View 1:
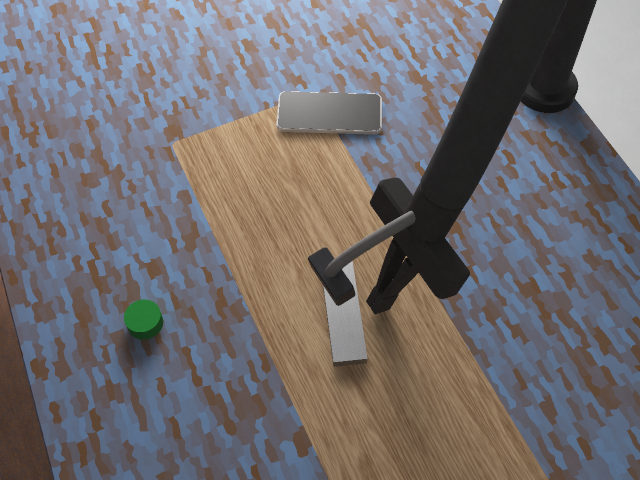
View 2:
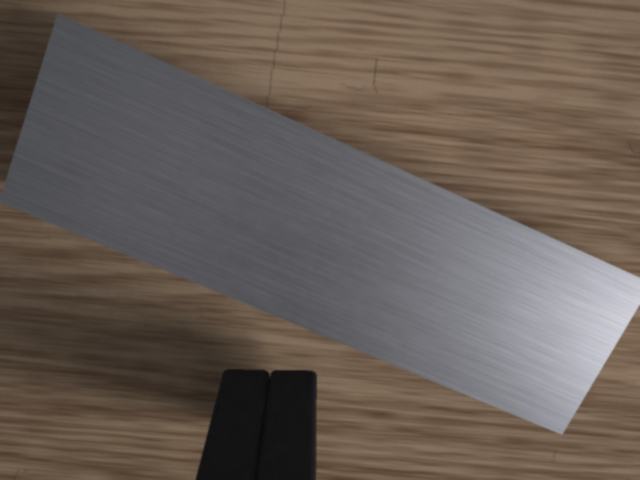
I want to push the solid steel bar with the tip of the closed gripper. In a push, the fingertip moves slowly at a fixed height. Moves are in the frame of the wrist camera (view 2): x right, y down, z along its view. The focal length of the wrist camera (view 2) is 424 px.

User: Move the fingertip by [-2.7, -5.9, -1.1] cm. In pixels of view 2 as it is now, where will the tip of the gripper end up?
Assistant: [147, 162]

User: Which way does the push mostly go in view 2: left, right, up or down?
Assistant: up

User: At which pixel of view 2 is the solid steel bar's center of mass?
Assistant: [332, 238]

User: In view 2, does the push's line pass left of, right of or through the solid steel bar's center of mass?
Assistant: Left of it

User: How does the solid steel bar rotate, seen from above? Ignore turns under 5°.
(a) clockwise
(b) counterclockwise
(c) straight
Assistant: a

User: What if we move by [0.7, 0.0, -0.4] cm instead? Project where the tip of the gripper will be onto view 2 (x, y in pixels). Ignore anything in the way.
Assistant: [300, 411]

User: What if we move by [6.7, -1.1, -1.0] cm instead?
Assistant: [562, 372]

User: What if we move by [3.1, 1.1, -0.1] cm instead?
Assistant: [396, 448]

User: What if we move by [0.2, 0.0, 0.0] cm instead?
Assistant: [279, 404]
